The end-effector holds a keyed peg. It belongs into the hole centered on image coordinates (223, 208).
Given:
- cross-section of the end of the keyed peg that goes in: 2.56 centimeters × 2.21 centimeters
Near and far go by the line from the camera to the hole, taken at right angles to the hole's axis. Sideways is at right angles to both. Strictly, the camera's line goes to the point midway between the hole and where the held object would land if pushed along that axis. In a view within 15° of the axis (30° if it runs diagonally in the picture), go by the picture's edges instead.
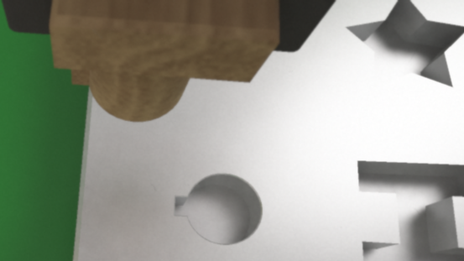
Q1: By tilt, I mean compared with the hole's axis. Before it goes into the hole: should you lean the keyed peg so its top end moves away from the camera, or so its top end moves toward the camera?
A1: toward
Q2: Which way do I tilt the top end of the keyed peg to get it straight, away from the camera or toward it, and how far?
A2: Toward the camera, 2 degrees
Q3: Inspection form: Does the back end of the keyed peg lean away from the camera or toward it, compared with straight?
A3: The back end leans 2° away from the camera.
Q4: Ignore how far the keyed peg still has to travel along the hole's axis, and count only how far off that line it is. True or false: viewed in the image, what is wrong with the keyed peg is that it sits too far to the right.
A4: False
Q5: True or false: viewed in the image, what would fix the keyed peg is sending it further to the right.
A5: True
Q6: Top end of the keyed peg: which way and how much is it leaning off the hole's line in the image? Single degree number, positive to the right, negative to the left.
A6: 5°
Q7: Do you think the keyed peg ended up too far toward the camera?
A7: No
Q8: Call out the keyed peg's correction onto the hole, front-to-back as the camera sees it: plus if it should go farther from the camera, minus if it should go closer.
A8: -7 mm
